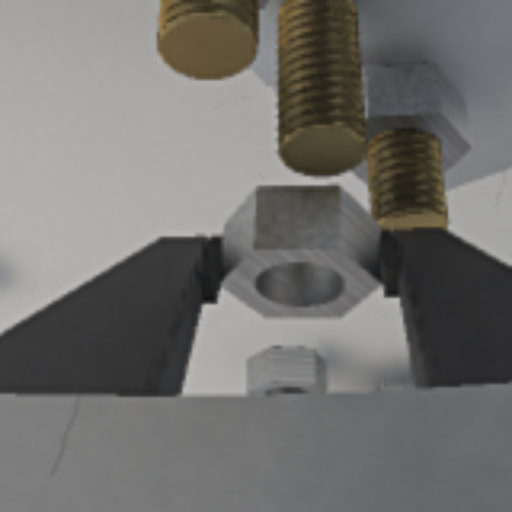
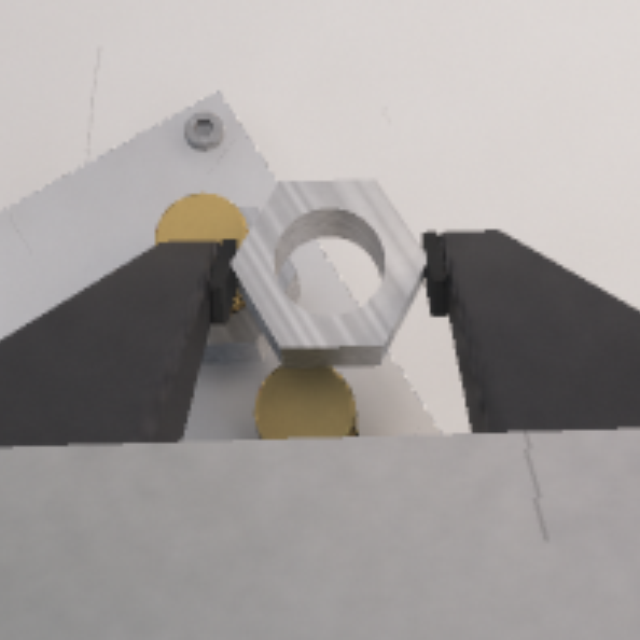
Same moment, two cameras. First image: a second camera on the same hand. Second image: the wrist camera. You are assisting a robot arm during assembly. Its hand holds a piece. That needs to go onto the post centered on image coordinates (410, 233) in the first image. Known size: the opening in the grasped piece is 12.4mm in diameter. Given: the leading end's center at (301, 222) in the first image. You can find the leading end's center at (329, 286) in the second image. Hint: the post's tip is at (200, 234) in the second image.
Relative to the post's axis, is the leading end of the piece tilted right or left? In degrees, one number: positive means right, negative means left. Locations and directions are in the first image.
+2
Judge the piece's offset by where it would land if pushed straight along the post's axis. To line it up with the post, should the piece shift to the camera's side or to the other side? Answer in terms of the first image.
the other side
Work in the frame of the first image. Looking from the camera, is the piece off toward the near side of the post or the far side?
Near side
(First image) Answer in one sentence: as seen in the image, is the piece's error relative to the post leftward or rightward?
Its error is leftward.
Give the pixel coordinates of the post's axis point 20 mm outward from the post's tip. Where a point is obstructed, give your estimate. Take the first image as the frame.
(421, 356)
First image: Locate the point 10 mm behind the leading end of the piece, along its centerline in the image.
(300, 284)
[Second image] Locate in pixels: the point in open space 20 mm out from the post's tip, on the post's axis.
(175, 170)
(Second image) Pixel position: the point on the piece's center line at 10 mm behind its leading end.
(329, 261)
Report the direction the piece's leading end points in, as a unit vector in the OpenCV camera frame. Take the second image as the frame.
[0.01, 0.44, 0.90]
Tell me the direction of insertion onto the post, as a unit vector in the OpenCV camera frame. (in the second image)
[0.05, 0.47, 0.88]
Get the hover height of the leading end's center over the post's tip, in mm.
2.1 mm
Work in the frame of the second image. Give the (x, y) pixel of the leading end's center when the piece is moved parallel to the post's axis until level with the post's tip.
(330, 292)
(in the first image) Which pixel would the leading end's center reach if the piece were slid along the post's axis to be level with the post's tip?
(301, 210)
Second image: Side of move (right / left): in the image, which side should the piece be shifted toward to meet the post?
Left
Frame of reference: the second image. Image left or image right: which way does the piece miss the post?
Image right
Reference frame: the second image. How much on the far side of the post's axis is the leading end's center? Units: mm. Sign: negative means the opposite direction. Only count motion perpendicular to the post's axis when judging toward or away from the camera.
-11.7
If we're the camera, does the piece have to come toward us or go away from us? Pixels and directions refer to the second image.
away from us
